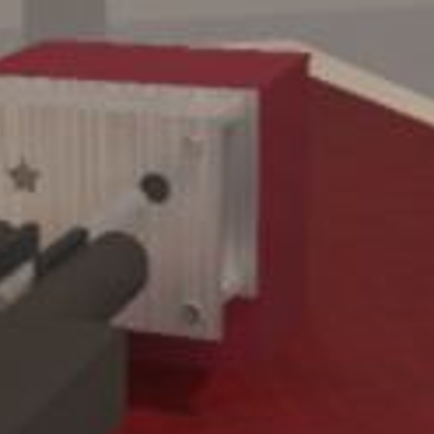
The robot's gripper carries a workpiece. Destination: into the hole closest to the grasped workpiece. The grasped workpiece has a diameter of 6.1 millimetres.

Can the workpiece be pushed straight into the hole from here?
Yes. It's lined up and straight, so slide it straight in.
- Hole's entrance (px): (153, 189)
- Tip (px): (133, 204)
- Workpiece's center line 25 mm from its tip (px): (82, 243)
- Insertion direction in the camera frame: [0.38, -0.23, 0.90]
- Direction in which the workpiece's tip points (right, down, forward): [0.38, -0.23, 0.90]
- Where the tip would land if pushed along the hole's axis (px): (153, 188)
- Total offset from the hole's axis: 0.1 mm
